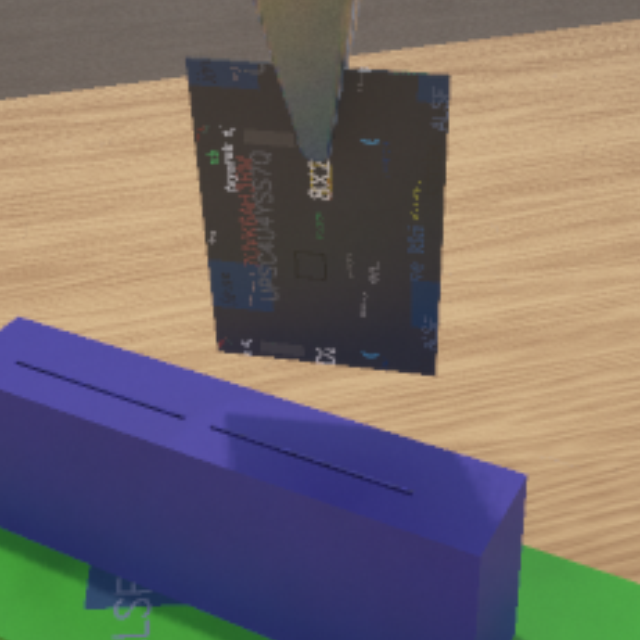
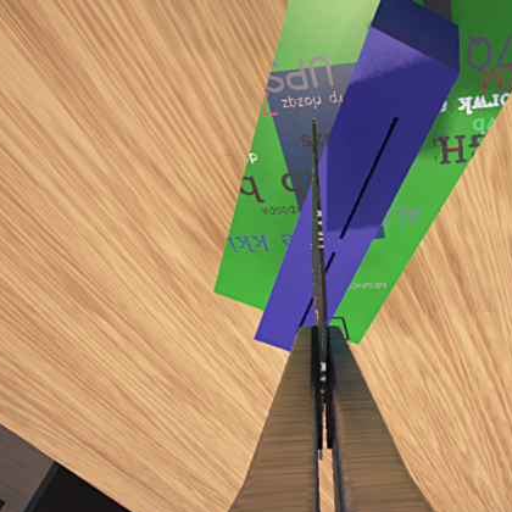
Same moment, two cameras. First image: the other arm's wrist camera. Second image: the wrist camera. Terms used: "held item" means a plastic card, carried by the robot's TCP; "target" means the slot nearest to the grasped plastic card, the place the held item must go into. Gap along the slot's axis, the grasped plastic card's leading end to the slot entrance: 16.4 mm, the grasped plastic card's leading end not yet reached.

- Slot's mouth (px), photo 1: (307, 458)
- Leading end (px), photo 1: (325, 363)
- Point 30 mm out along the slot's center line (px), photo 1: (304, 353)
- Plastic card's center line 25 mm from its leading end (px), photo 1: (322, 288)
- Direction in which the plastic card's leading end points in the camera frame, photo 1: [0.04, 0.78, 0.63]
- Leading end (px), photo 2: (313, 196)
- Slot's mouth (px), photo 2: (365, 184)
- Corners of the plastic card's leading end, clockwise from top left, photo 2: (312, 122), (315, 122), (314, 257), (311, 257)
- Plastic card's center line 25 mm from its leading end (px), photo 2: (315, 239)
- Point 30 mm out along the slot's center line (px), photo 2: (354, 230)
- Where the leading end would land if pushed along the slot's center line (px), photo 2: (321, 173)
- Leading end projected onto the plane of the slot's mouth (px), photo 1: (326, 417)
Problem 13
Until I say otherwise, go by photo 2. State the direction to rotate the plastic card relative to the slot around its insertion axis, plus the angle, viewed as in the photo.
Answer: clockwise, 17.7°
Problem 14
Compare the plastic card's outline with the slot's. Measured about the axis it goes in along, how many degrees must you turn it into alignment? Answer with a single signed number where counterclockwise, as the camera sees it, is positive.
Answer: -17.7 degrees
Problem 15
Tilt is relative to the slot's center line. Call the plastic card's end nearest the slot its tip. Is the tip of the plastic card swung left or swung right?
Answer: It's swung left.
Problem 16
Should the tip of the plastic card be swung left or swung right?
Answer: It should be swung right.
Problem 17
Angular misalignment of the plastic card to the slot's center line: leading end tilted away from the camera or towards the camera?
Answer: Away
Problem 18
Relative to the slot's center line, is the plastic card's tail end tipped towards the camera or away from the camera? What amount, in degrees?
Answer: 4.1° towards
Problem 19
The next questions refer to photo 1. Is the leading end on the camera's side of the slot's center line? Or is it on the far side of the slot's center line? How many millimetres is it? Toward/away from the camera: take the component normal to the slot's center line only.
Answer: 15.7 mm to the far side
